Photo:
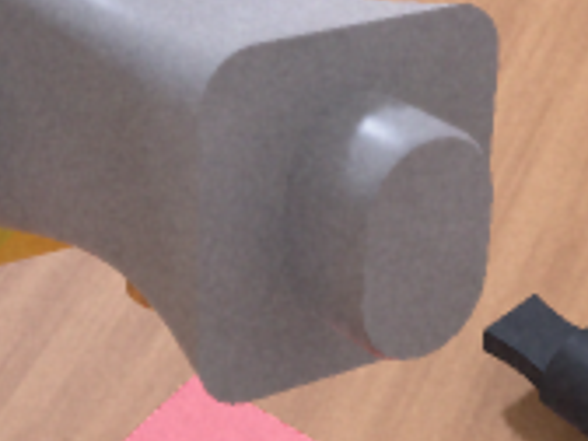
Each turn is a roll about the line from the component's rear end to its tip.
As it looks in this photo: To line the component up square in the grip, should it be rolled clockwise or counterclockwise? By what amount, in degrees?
Counterclockwise, 15°
